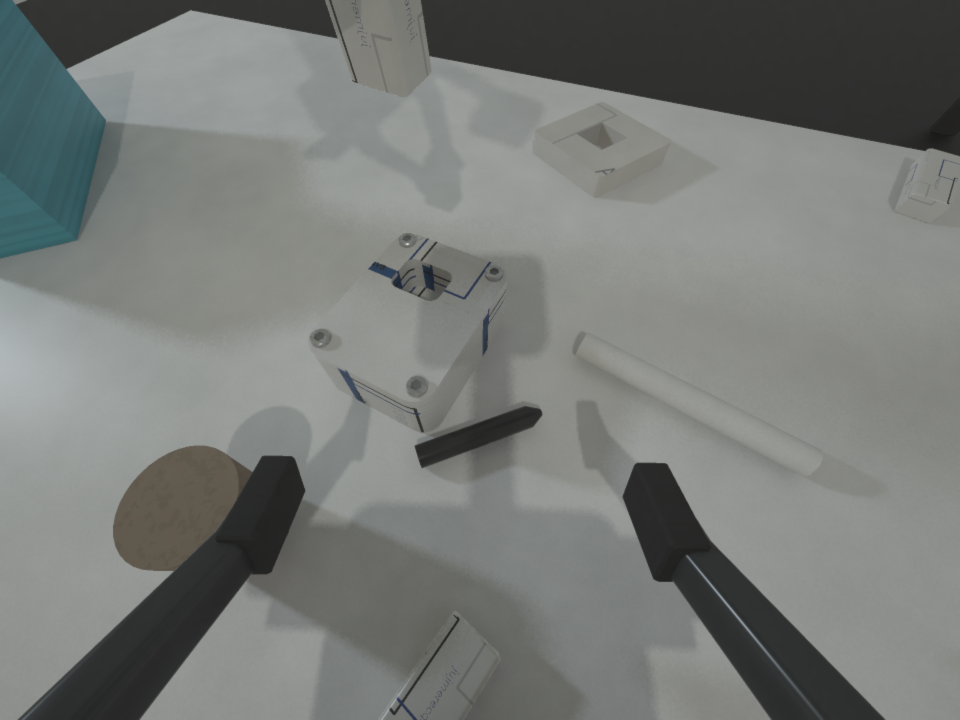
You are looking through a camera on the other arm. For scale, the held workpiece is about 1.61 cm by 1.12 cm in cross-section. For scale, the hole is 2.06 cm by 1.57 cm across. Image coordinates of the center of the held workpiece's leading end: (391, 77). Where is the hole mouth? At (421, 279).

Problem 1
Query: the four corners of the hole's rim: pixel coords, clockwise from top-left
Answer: (410, 256), (456, 274), (434, 303), (387, 283)
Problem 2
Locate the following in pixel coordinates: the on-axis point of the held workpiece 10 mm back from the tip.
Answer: (379, 25)
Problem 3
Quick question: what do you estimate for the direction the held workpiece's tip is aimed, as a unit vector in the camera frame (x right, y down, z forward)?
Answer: [0.08, 0.42, 0.90]
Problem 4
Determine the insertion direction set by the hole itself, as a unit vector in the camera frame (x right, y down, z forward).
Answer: [0.03, 0.53, 0.85]
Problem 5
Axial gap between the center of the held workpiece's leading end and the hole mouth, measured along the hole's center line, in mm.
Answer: 67.3 mm
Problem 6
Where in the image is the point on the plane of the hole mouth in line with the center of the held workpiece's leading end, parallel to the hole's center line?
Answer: (425, 280)
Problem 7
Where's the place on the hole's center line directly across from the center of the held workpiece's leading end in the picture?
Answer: (385, 76)
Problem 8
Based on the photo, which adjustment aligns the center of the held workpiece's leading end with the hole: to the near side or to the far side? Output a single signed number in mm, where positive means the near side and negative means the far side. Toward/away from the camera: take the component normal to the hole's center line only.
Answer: -0.9
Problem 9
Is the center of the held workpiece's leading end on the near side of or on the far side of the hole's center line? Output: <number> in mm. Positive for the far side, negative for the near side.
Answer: -0.9
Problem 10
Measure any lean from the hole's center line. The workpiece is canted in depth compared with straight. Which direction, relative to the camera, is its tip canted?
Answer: Away from the camera
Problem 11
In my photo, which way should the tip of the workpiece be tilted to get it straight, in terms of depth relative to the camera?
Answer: Toward the camera
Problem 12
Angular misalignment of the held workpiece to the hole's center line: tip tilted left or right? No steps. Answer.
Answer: right
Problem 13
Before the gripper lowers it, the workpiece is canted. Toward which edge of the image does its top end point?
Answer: Left
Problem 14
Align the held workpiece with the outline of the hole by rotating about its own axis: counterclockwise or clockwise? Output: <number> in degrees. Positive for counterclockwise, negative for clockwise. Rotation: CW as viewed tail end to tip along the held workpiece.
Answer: 2
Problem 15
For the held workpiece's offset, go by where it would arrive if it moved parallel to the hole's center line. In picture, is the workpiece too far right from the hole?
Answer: Yes
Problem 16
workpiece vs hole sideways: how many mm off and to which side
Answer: 1.4 mm, right
